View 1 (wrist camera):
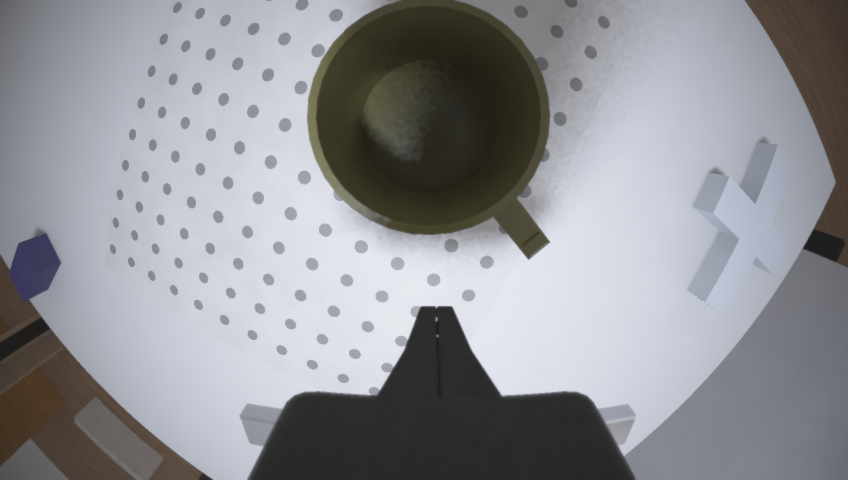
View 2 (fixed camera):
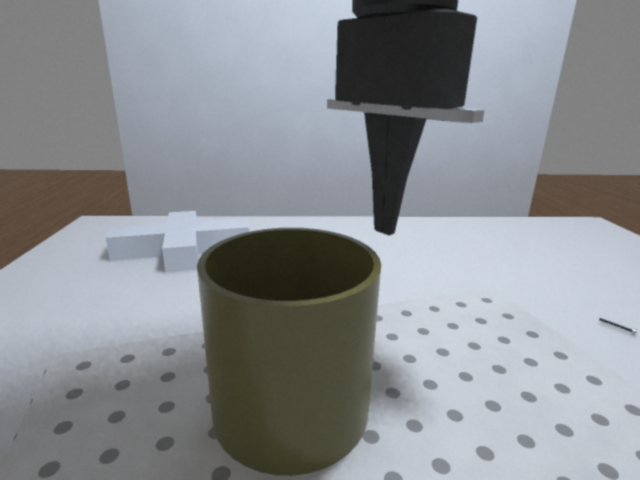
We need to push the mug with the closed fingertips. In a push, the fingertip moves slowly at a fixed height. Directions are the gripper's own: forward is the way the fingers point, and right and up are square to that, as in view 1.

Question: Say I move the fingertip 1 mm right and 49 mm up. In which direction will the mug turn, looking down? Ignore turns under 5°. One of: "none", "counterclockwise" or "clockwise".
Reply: none

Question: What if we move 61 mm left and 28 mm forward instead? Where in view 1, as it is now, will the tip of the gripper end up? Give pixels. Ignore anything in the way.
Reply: (311, 282)

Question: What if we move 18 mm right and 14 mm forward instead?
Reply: (477, 296)
